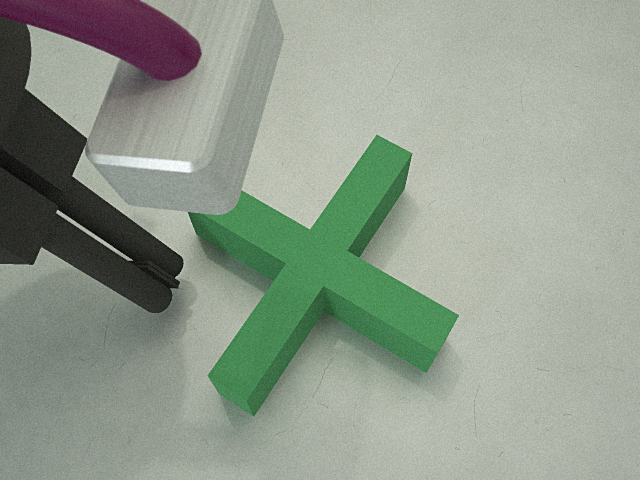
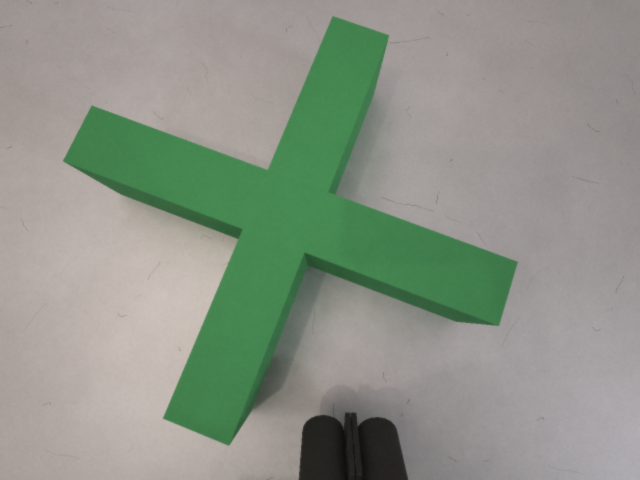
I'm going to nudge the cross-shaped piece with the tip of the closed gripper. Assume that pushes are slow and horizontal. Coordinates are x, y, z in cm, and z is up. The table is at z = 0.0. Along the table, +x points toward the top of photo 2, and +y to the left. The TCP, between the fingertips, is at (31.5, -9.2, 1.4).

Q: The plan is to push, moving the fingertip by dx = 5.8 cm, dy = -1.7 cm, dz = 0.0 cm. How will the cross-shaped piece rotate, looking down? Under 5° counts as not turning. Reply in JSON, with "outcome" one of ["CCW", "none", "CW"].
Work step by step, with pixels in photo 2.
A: The push goes from (349, 431) to (400, 232).
In photo 2, it goes mostly up.
The center of mass is at (289, 223).
The push's line passes right of the center of mass.
Pushing up, right of the center of mass, turns it counterclockwise.
Answer: {"outcome": "CCW"}
